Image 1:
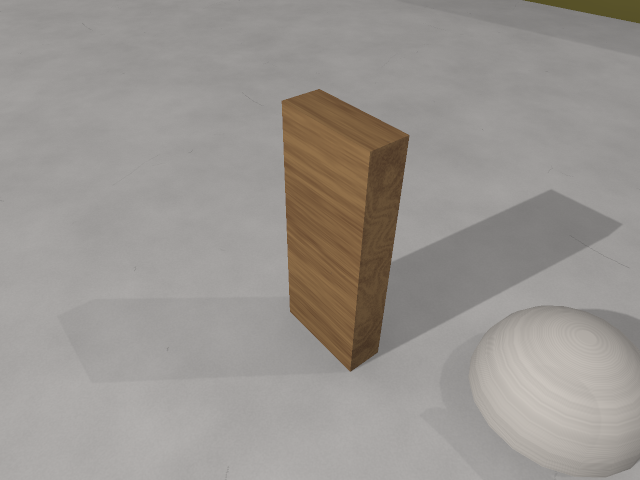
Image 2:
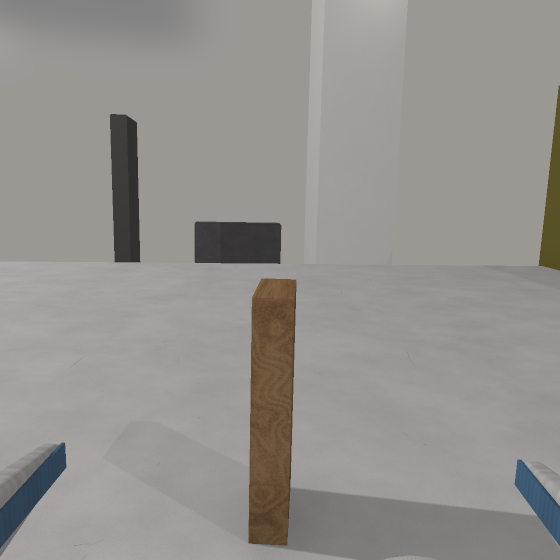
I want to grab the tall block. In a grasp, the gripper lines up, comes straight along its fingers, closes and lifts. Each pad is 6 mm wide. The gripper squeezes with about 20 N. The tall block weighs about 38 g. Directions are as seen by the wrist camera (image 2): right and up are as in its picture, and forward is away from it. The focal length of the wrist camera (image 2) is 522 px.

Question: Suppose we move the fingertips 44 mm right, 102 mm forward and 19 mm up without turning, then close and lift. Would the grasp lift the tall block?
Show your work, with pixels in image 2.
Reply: Open fingertips: (266, 330) and (511, 338)
Their height above the table: 79 mm
Way in: a finger hits the tall block at (261, 345).
Answer: No.
